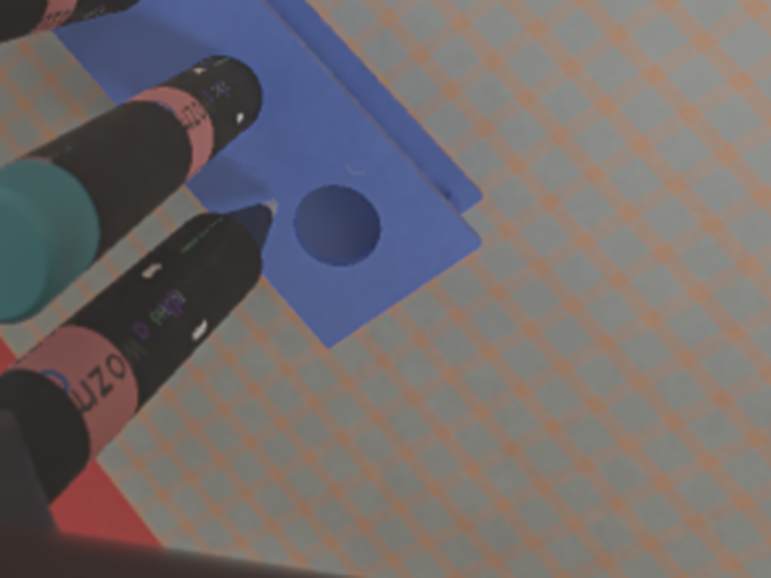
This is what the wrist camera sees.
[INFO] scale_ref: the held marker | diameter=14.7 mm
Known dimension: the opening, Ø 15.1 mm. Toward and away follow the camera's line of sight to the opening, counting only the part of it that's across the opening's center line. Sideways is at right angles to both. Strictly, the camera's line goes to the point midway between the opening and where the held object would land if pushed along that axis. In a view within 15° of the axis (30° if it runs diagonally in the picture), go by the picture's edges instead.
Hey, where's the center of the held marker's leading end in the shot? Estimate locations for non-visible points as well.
(274, 203)

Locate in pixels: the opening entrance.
(336, 226)

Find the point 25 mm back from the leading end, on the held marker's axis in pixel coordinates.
(214, 259)

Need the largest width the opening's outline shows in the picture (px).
89

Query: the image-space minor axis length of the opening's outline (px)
79

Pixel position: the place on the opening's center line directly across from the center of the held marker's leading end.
(332, 234)

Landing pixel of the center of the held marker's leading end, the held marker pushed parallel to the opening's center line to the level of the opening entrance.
(279, 196)

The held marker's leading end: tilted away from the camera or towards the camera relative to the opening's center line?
Towards

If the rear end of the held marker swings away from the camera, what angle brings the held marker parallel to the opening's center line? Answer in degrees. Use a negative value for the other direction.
-10

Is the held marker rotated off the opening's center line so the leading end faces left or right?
Right

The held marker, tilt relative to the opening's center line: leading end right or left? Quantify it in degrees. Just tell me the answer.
6° right

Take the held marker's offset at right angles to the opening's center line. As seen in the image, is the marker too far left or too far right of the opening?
Too far left
